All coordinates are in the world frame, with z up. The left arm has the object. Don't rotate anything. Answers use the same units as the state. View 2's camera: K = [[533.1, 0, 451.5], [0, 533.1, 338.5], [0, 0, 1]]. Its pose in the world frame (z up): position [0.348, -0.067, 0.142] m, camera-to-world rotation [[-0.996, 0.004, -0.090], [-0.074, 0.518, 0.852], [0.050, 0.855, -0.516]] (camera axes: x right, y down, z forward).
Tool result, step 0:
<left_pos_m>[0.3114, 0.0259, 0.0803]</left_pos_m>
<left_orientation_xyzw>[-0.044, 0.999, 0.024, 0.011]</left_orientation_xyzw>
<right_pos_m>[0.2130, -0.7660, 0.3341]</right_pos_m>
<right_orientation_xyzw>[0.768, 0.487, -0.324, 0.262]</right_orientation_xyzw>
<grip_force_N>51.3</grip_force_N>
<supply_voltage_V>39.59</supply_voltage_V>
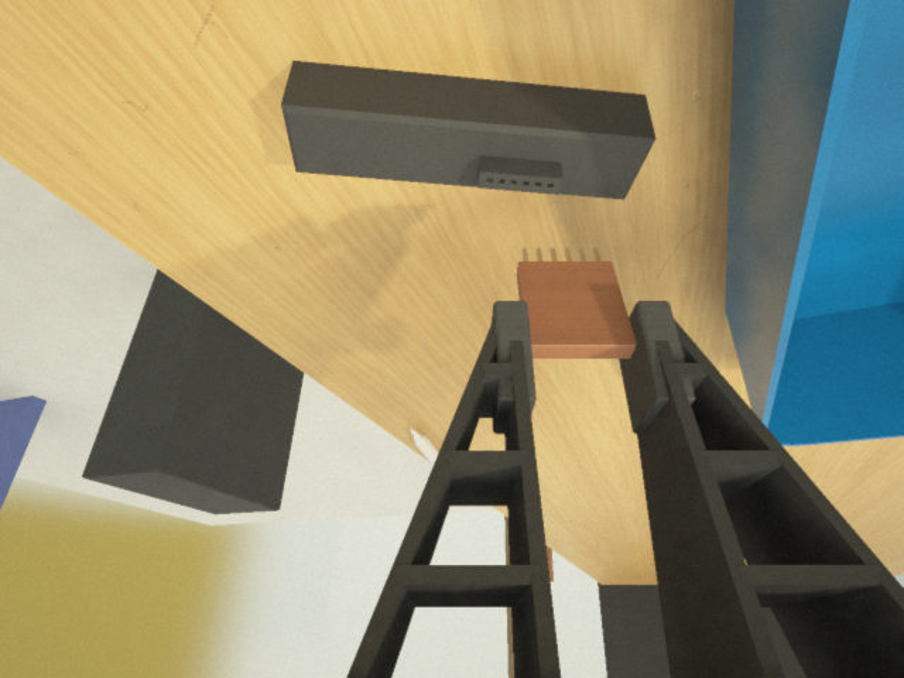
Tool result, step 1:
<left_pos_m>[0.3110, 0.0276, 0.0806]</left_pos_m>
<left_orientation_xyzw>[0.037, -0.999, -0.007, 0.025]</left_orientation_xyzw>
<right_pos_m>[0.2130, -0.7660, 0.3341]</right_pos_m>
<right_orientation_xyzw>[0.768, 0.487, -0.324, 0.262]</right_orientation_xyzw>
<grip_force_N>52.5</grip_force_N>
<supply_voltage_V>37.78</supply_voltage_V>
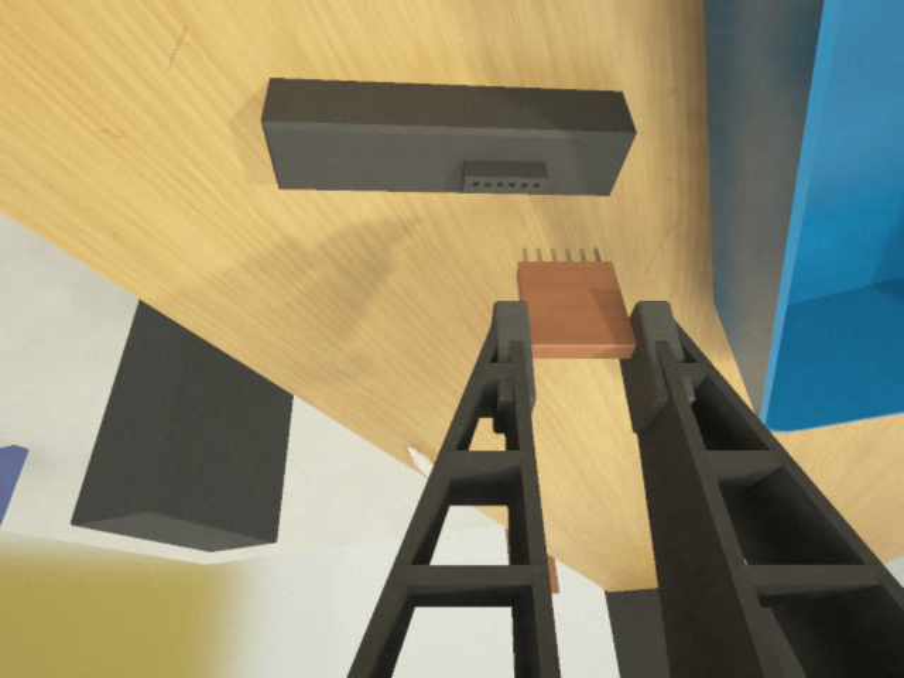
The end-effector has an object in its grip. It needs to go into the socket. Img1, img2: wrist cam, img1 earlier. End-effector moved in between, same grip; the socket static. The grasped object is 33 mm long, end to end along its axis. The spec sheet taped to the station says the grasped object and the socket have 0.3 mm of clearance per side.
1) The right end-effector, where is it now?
[0.2130, -0.7660, 0.3341]

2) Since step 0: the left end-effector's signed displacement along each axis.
[-0.0004, 0.0017, 0.0003]

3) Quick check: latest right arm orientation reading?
[0.768, 0.487, -0.324, 0.262]

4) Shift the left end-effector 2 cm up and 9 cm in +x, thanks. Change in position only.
[0.0900, 0.0000, 0.0200]

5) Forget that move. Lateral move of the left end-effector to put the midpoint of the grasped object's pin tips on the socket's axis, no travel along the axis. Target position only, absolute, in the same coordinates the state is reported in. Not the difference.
[0.3202, 0.0350, 0.0806]
